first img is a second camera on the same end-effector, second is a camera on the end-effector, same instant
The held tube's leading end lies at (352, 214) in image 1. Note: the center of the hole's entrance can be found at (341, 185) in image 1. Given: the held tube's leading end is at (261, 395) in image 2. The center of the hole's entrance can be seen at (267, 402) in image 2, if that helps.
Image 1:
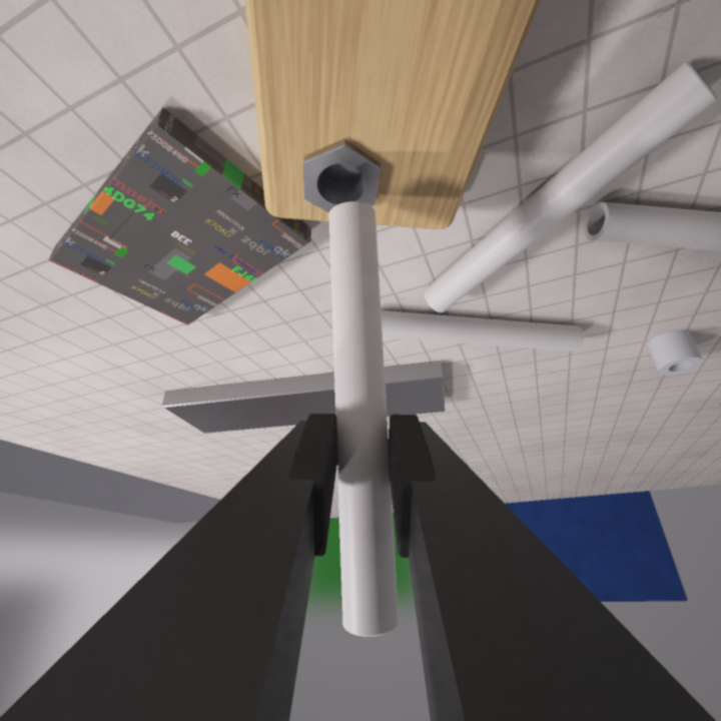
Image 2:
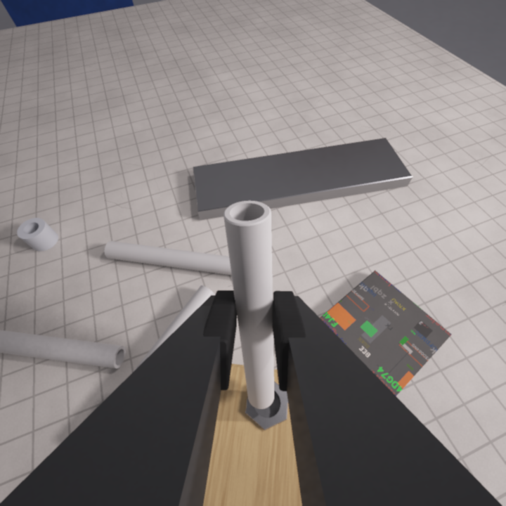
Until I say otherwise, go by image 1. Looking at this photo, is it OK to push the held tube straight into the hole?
Not yet. Swing the held tube's back end 2 deg left and 19 deg toward the camera, pivoting on its tip. Move the held tube 3.3 mm left and 2.4 mm toward the camera. Then guide it straight in.
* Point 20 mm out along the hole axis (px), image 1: (340, 233)
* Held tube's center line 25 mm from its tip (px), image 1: (356, 296)
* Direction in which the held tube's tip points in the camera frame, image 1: [-0.05, -0.98, 0.18]
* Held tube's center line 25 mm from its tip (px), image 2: (259, 369)
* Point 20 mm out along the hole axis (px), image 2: (267, 398)
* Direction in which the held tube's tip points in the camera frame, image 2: [0.05, 0.78, 0.62]
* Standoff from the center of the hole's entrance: 9.8 mm
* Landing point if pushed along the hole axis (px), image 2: (261, 397)
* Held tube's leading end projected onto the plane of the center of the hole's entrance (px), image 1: (352, 192)

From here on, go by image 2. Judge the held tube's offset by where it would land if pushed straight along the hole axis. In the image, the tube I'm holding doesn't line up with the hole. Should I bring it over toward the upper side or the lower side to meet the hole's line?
lower

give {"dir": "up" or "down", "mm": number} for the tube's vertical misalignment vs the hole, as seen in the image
{"dir": "up", "mm": 2.5}

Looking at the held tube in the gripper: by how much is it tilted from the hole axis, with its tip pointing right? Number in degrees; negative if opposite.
+1
